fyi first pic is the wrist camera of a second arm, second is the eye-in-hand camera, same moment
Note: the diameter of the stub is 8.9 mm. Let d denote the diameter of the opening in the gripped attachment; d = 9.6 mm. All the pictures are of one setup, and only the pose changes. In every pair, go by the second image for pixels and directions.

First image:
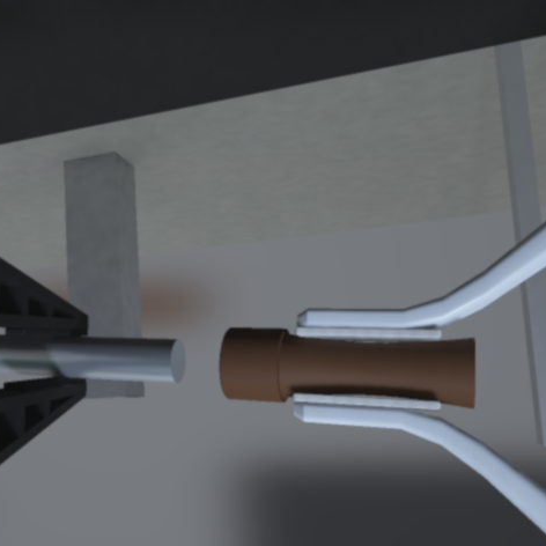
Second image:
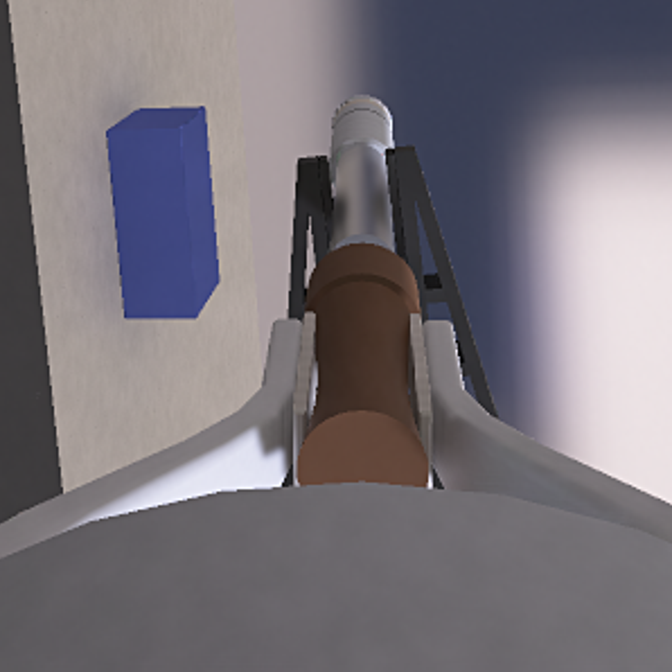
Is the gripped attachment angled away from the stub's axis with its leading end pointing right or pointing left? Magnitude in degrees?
0 degrees
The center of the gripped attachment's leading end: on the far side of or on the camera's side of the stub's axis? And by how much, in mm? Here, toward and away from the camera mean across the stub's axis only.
0.0 mm
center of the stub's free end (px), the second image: (362, 265)

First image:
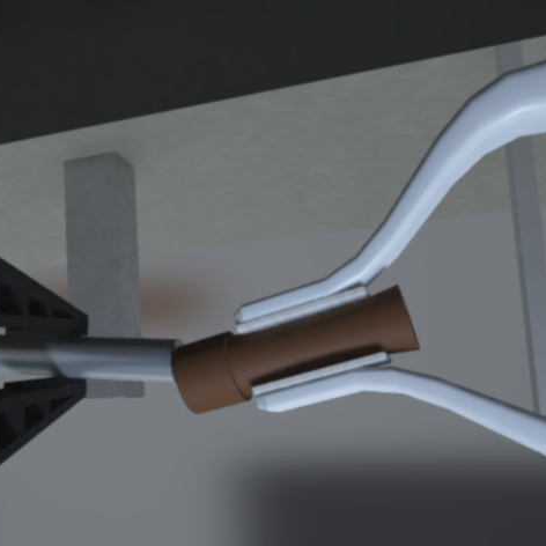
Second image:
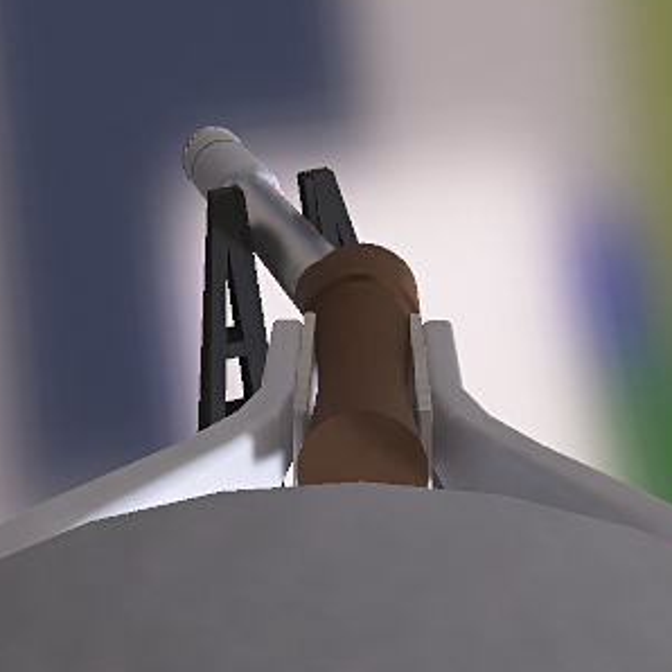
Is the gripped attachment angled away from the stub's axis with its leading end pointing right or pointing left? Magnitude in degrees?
right, 18 degrees
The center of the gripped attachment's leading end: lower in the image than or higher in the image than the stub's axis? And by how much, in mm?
0.0 mm
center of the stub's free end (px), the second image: (328, 292)

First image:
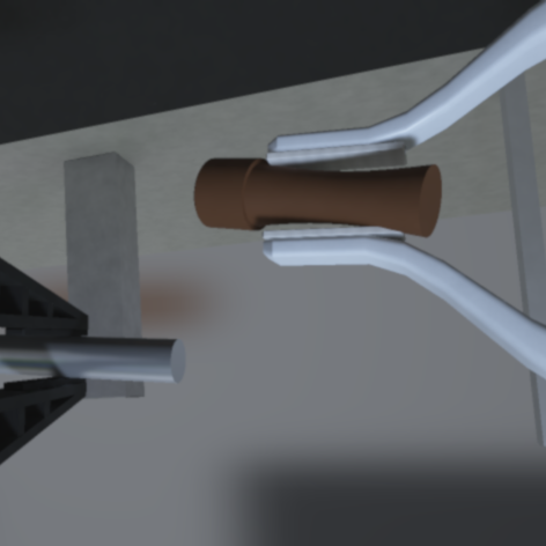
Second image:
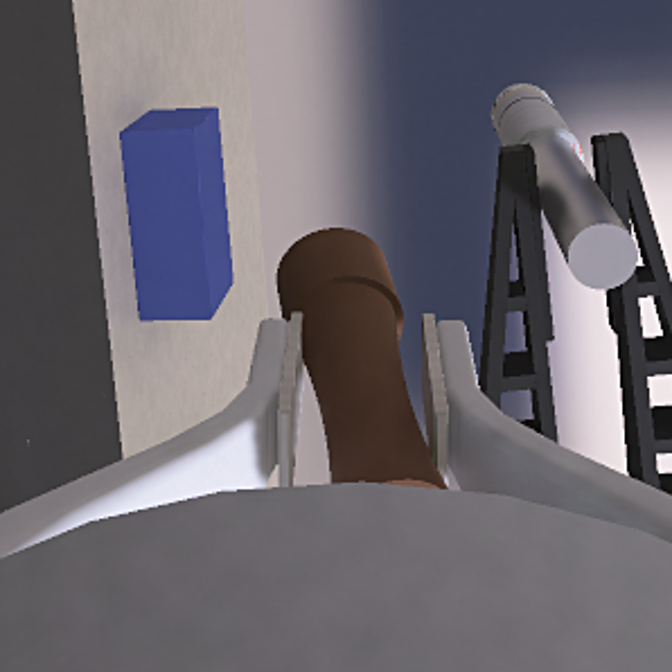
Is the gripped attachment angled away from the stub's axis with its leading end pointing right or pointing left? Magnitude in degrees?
left, 6 degrees
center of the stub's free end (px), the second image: (602, 257)

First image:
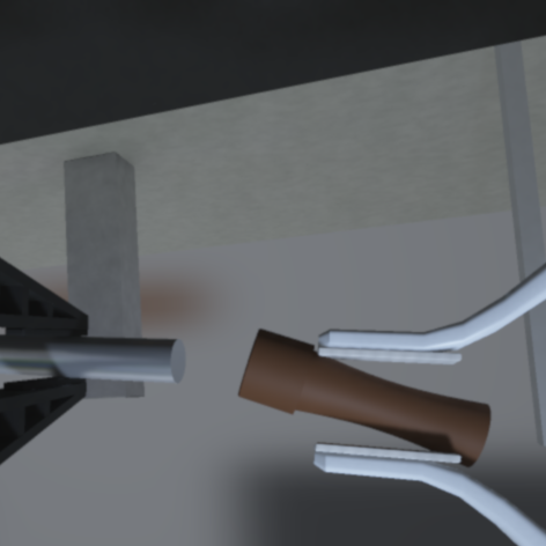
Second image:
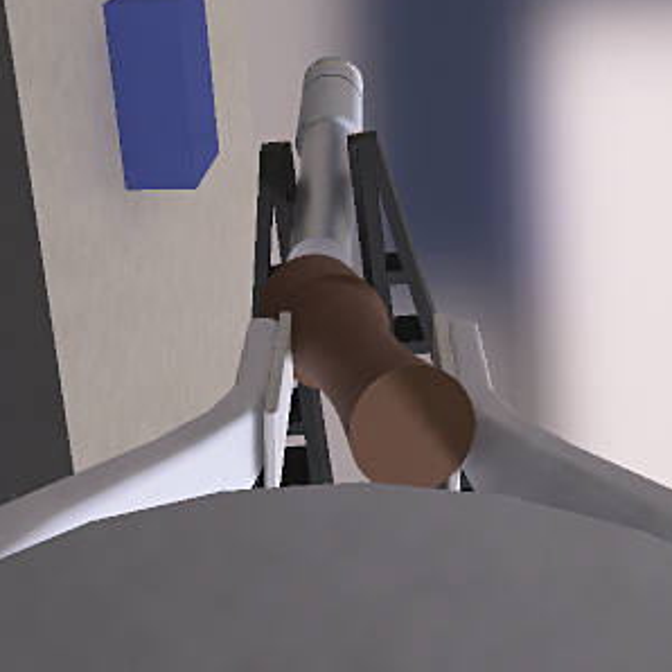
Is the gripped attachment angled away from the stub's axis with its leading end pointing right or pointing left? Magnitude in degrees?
left, 14 degrees
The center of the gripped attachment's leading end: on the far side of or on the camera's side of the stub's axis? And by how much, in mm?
camera's side, 1.3 mm
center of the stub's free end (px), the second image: (319, 266)

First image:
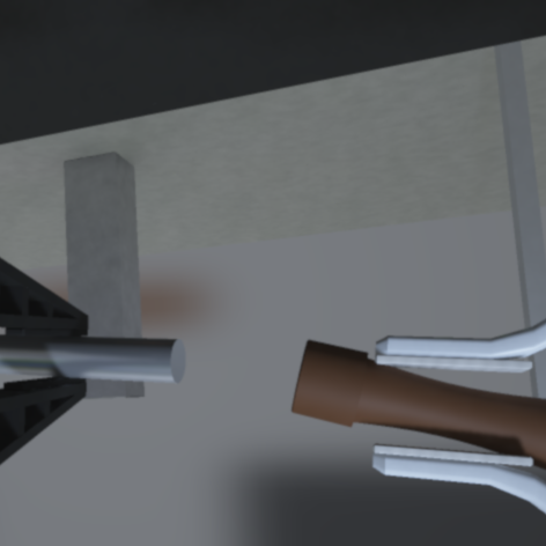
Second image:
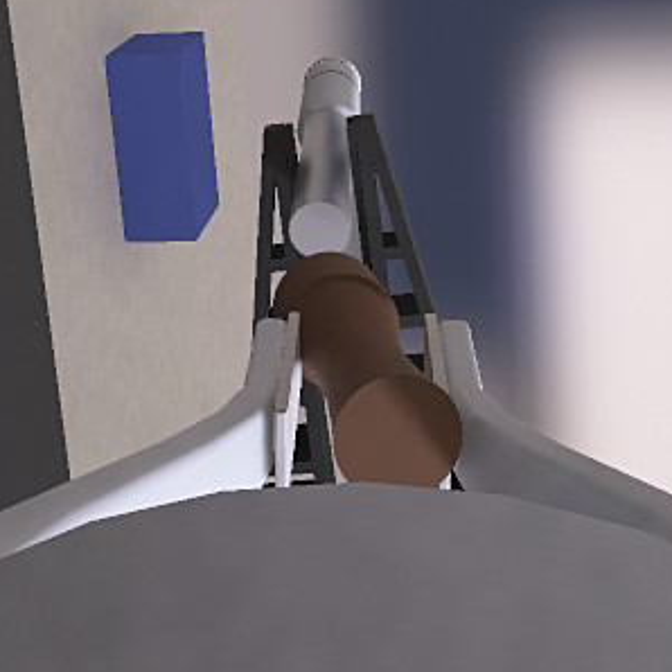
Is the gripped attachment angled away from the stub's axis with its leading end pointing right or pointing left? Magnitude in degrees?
left, 10 degrees
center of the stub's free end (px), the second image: (319, 230)
